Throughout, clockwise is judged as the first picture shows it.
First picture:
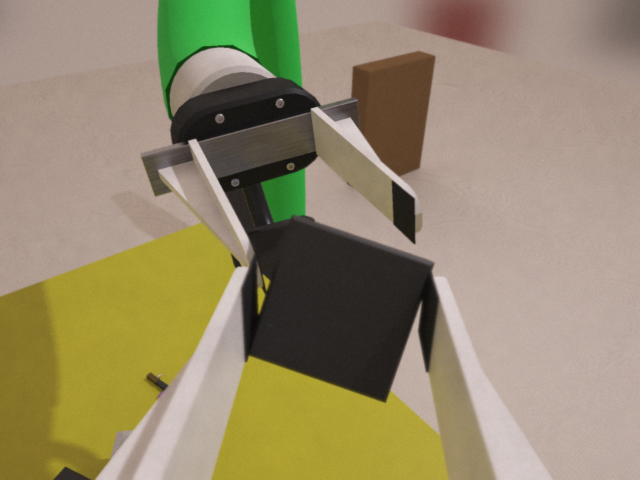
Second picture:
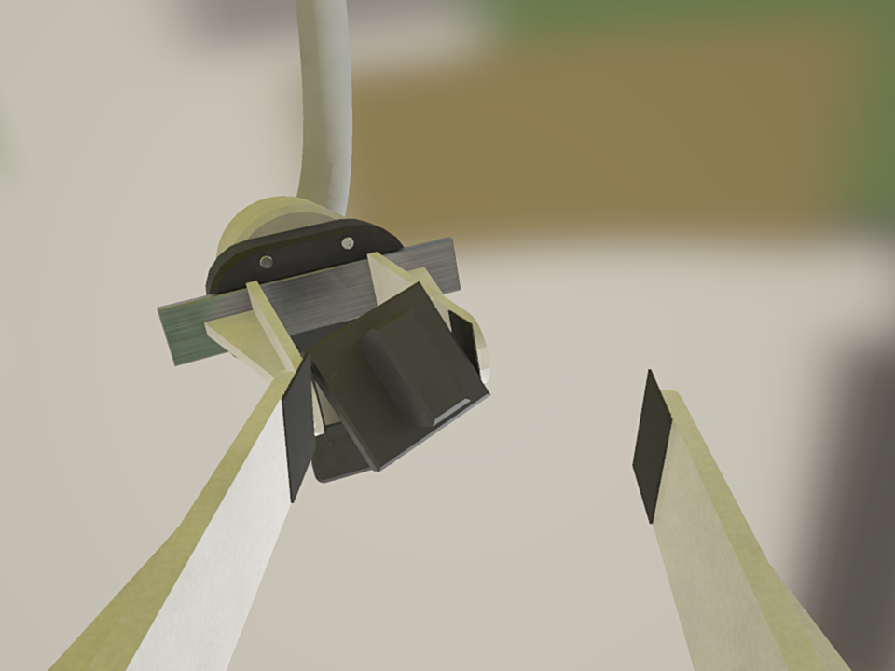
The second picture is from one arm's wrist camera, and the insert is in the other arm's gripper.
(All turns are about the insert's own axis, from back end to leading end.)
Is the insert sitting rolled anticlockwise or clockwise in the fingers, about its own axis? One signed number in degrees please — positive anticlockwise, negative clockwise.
-16.0
